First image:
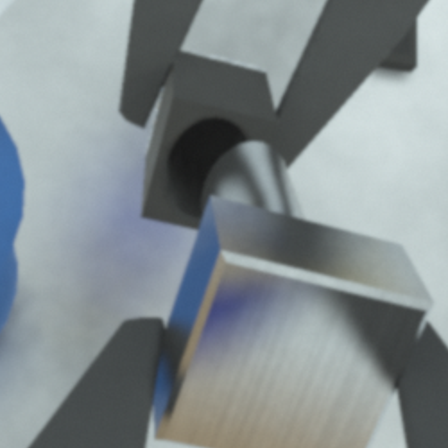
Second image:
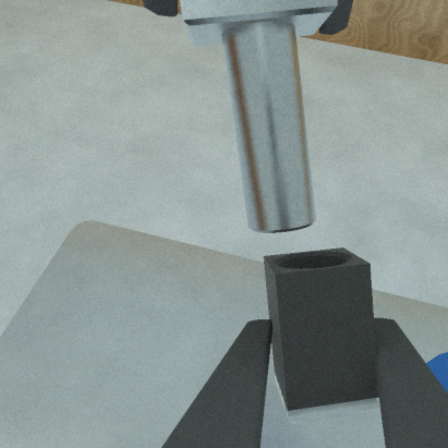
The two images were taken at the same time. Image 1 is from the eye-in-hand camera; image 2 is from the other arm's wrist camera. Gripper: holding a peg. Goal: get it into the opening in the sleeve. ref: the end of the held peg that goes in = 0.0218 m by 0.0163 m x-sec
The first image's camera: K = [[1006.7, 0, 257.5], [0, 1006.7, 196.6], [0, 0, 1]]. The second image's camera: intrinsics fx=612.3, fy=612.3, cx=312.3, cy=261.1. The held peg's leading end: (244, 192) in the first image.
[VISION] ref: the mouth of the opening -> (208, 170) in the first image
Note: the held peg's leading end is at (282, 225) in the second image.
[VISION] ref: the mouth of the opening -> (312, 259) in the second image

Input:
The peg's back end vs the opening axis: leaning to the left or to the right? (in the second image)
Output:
left
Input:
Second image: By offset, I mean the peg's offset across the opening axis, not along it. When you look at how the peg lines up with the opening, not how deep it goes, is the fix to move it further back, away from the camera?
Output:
Yes
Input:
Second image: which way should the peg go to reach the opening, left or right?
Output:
right
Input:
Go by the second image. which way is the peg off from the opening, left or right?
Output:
left
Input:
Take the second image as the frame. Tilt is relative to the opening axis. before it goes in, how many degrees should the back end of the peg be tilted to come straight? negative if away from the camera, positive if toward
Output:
-2°
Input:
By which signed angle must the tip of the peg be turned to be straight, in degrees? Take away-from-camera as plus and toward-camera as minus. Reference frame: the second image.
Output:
-2°
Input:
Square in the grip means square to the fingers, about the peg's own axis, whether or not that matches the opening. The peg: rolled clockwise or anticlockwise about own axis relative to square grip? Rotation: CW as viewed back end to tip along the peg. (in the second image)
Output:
clockwise
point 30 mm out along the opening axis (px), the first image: (212, 240)
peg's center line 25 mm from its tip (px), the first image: (260, 250)
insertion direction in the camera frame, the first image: [-0.07, -0.43, 0.90]
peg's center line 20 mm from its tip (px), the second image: (271, 139)
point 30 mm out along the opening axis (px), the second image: (302, 133)
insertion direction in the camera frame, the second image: [0.08, 0.98, 0.17]
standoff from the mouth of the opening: 9.1 mm
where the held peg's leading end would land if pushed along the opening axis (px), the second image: (286, 263)
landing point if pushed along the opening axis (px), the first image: (241, 173)
